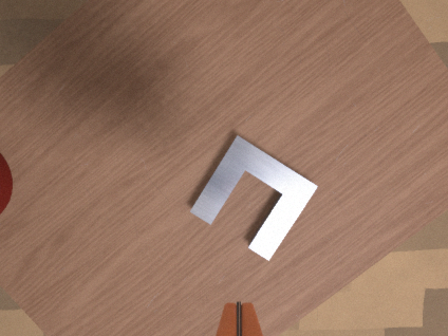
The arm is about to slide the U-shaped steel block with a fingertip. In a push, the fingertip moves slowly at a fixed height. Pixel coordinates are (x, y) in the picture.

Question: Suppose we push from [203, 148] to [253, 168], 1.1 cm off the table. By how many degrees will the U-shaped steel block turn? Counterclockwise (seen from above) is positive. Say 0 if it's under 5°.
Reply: -15
